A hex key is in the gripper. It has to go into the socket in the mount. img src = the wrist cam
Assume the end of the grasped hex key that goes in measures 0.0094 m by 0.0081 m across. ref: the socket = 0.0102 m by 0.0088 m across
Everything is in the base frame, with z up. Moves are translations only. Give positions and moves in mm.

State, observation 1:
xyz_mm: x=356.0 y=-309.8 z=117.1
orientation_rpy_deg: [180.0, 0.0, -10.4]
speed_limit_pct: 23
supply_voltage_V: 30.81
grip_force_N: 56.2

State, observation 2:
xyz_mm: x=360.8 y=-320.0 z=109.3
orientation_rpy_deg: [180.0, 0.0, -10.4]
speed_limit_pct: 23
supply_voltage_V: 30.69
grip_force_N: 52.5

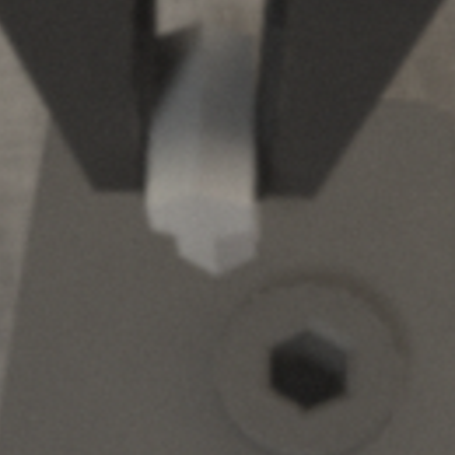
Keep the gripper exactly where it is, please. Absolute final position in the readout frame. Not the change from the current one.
x=360.8 y=-320.0 z=109.3

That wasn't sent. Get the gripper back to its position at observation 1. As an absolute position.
x=356.0 y=-309.8 z=117.1

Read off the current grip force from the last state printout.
52.5 N
